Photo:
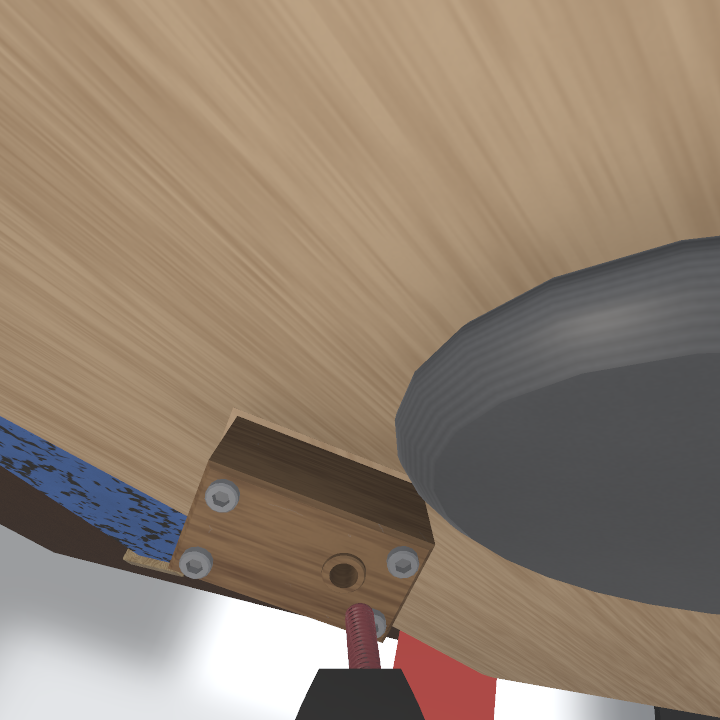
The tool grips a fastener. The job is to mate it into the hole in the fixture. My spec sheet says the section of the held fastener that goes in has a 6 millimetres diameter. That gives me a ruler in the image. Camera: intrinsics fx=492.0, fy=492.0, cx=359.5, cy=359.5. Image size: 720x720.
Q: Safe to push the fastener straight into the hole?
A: No. Tilt the fastener's tail end 5° left, pivoting on its tip. Shift the fastener 0.35 cm left and 0.38 cm towards the camera. Then push it straight in.
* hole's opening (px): (343, 575)
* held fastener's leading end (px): (359, 614)
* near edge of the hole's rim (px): (343, 563)
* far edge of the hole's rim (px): (343, 588)
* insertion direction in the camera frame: [0.00, -0.26, 0.97]
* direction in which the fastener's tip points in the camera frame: [-0.08, -0.27, 0.96]
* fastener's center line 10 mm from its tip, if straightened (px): (359, 654)
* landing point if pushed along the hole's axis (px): (359, 591)
